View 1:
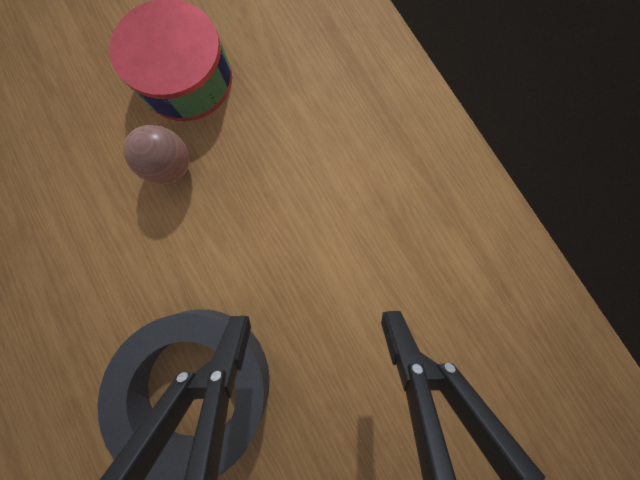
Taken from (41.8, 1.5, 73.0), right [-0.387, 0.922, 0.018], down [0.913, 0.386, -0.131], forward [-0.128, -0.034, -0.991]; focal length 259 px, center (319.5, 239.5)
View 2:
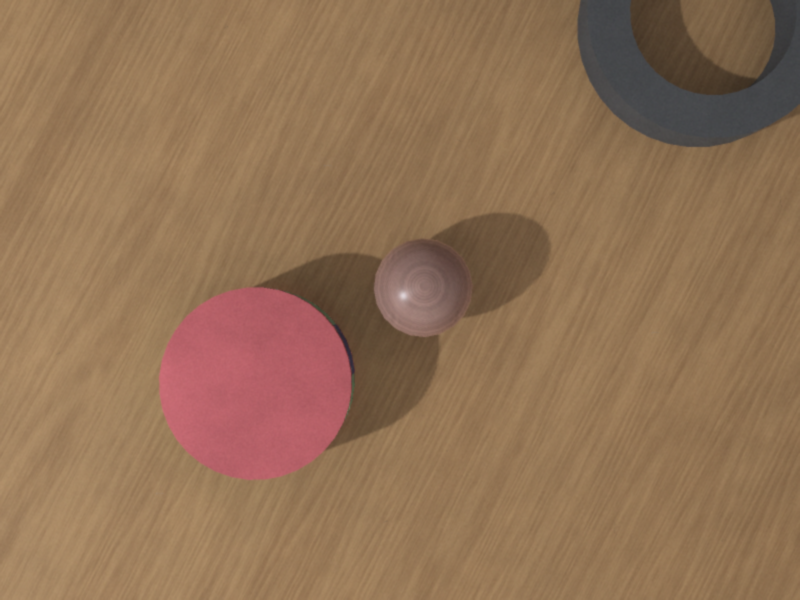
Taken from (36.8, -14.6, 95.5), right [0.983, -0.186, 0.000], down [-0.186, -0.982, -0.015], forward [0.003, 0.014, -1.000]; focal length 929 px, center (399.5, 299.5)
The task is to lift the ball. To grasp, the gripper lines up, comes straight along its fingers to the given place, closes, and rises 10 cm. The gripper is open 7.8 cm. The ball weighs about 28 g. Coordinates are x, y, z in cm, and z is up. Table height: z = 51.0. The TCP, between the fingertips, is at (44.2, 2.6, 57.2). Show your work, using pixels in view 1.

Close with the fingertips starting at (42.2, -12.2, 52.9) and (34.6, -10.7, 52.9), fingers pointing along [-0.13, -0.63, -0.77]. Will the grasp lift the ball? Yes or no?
Open fingertips: (152, 210) and (213, 134)
Their height above the table: 1.9 cm
Way in: clear.
The fingers overlap it by 0.5 cm from their tips.
They only catch its edge, so the first finger pushes it aside.
Answer: No
